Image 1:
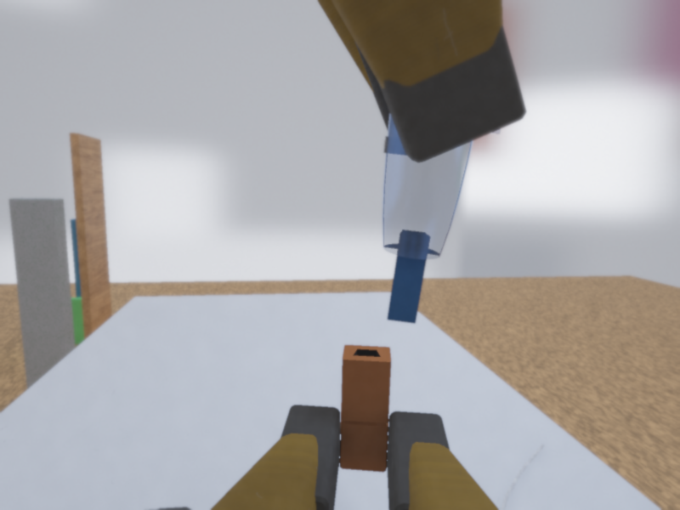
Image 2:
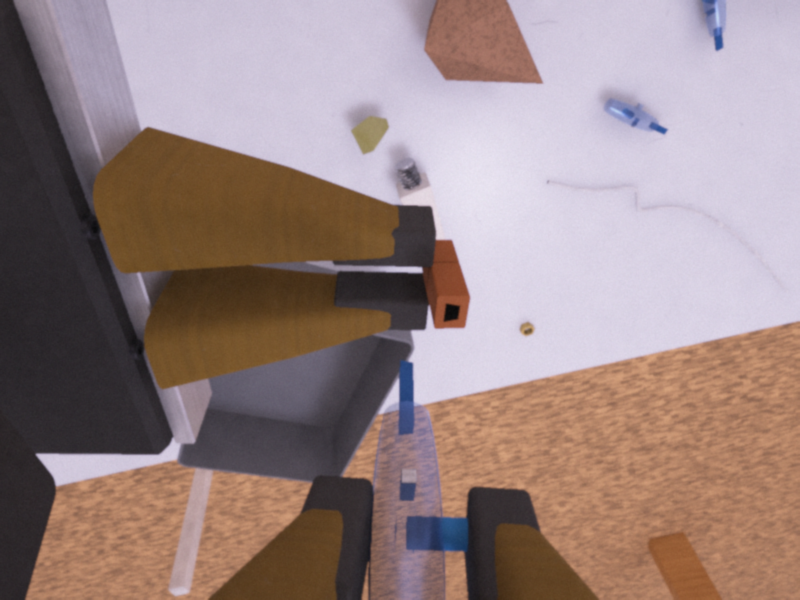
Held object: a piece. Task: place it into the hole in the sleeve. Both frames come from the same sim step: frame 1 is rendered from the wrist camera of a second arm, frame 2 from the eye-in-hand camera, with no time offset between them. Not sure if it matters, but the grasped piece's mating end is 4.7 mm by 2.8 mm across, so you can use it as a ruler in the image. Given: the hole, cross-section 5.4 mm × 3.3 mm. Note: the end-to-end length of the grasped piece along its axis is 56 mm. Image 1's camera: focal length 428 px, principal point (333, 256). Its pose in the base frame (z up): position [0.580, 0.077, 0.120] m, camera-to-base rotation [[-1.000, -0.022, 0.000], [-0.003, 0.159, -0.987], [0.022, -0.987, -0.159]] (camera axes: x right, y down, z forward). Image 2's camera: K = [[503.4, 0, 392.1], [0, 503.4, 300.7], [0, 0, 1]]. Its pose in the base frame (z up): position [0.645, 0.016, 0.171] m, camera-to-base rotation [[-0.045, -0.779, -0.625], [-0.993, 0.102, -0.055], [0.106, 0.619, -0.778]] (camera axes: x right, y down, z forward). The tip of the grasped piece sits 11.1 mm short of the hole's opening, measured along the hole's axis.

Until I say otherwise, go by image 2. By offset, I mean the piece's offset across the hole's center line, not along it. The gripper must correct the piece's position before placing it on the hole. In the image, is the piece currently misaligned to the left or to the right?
To the left

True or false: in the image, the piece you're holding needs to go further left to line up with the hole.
False

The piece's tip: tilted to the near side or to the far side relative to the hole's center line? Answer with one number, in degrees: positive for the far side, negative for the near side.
-4

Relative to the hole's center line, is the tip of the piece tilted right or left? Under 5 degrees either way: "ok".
right

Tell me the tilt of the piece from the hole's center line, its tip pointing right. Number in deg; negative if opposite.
6

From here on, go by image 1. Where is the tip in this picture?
(400, 318)

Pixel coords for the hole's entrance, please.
(366, 352)

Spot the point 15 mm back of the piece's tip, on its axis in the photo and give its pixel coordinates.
(414, 230)

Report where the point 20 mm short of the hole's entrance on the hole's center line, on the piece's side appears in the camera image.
(370, 253)

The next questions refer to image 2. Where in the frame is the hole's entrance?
(451, 312)

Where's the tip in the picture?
(406, 367)

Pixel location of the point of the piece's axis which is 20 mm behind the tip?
(406, 454)

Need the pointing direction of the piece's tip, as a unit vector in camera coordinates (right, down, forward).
[0.02, -0.69, 0.73]

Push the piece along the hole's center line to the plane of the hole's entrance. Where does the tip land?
(401, 331)

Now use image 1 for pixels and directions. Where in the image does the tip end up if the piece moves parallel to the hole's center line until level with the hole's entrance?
(397, 380)
